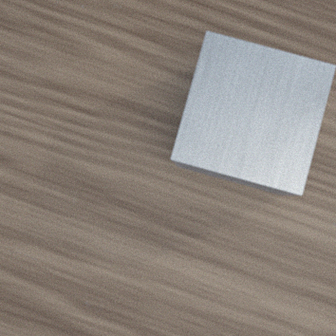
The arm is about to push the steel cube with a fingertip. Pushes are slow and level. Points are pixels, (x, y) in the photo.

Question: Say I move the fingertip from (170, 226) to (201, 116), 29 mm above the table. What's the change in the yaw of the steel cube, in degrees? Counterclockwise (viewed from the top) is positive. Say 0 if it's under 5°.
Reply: -41

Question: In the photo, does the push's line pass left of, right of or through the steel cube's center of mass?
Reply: Left of it

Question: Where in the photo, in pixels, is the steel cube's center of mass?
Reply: (248, 121)

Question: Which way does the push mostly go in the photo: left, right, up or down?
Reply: up
